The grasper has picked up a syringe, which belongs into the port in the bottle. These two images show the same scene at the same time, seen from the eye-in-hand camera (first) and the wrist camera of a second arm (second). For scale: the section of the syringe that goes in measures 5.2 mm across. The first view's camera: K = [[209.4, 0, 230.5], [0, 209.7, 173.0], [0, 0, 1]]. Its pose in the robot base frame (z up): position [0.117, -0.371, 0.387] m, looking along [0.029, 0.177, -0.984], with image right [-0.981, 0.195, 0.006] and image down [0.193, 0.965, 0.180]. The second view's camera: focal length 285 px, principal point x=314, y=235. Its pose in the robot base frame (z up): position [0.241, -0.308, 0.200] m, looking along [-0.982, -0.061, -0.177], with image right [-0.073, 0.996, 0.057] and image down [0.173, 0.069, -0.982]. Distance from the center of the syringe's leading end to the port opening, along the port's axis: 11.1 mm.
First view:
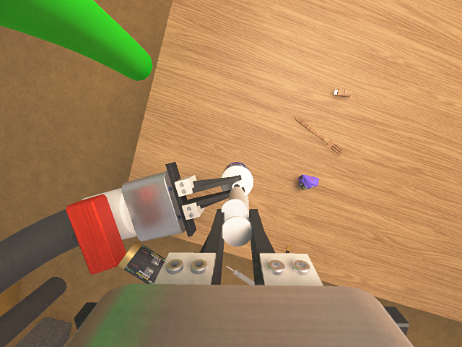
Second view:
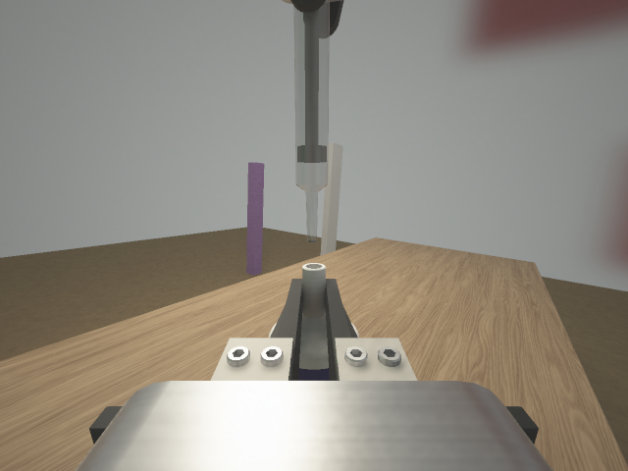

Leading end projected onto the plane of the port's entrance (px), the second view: x=312, y=265
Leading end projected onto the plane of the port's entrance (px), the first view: x=236, y=186
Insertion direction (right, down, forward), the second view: [0.00, 0.98, 0.20]
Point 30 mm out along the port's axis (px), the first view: x=236, y=193
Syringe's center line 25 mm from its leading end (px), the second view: x=311, y=182
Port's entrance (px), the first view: x=236, y=187
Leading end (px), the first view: x=236, y=188
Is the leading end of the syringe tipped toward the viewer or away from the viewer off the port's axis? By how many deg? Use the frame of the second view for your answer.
0 degrees
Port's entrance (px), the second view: x=314, y=266
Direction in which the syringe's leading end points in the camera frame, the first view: [0.03, -0.13, 0.99]
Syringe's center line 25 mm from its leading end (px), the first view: x=236, y=194
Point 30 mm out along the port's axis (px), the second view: x=314, y=197
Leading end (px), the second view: x=312, y=241
